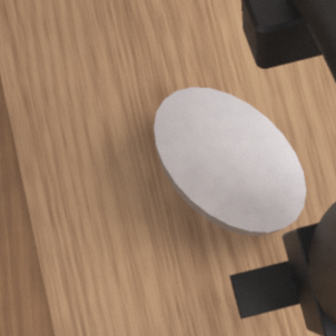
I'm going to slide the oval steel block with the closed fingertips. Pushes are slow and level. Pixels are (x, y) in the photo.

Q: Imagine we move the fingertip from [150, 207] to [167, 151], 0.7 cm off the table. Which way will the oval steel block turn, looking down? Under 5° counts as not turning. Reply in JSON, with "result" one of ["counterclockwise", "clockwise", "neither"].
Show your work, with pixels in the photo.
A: In the photo, it goes mostly up.
The center of mass is at [227, 164].
The push's line passes left of the center of mass.
Pushing up, left of the center of mass, turns it clockwise.
Answer: {"result": "clockwise"}
